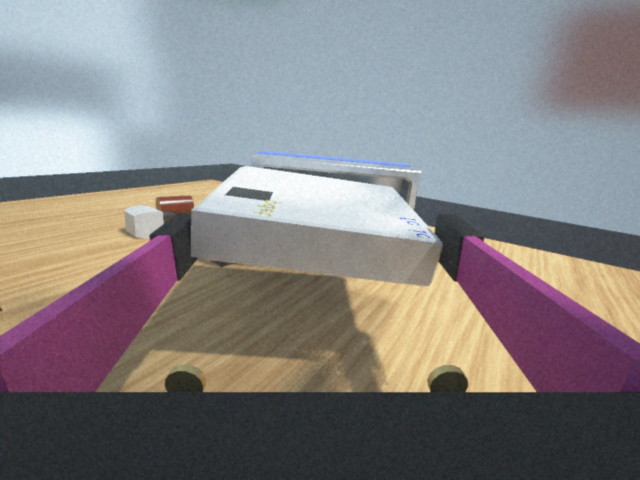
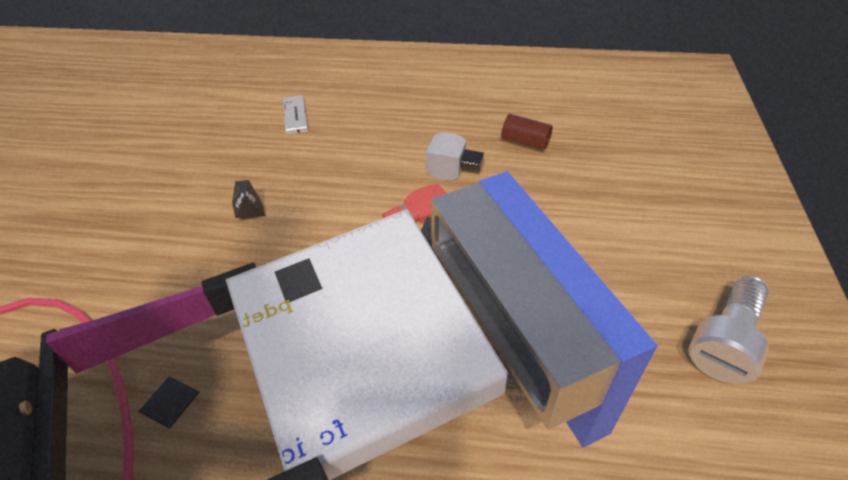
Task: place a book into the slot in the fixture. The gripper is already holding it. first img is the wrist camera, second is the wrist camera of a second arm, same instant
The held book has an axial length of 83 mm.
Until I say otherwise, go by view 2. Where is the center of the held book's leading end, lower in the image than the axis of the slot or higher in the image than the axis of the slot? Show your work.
Leading end at (452, 294), slot at (484, 304)
Gap along the axis ≈ 9.2 mm
Pushed straight in, it lands at (472, 286)
Its miss has a component of 20.9 px up in the image
Scale that way ≈ 2.42 px/mm
Offset = 20.9 / 2.42 = 8.6 mm
Answer: higher

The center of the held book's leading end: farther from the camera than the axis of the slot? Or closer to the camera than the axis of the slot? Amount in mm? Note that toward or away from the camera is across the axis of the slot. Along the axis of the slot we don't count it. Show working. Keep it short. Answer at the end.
Leading end at (452, 294), slot at (484, 304)
Gap along the axis ≈ 9.2 mm
Pushed straight in, it lands at (472, 286)
Its miss has a component of 4.5 px farther from the camera
Scale that way ≈ 0.77 px/mm
Offset = 4.5 / 0.77 = 5.8 mm
Answer: 5.8 mm farther

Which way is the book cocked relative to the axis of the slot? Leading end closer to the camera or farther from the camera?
closer

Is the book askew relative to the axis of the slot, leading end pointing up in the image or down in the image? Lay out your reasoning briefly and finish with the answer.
Leading end at (452, 294)
50 mm back along its center line: (340, 343)
If it were straight, that would be at (338, 338)
The difference has a component of 5.0 px down in the image
At about 2.54 px/mm, that's 5.0 / 2.54 = 2.0 mm
Its back end leans asin(2.0 / 50) = 2° that way, so its leading end points up in the image
Answer: up

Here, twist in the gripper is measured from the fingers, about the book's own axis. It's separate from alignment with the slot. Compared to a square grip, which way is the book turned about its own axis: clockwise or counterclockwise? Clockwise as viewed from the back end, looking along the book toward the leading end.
clockwise

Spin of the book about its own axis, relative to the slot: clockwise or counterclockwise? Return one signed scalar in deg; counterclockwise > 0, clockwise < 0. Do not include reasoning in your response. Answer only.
-3
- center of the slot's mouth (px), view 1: (333, 191)
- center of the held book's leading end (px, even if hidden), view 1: (317, 192)
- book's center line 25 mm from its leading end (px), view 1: (317, 204)
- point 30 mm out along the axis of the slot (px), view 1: (336, 201)
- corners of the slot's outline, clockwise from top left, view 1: (259, 166), (410, 179), (404, 214), (258, 202)
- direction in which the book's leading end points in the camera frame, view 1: [-0.01, -0.38, 0.93]
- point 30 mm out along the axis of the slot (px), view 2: (417, 331)
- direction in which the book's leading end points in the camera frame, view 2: [0.90, -0.37, 0.23]
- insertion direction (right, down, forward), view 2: [0.91, -0.32, 0.27]
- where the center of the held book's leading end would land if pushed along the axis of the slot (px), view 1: (317, 190)
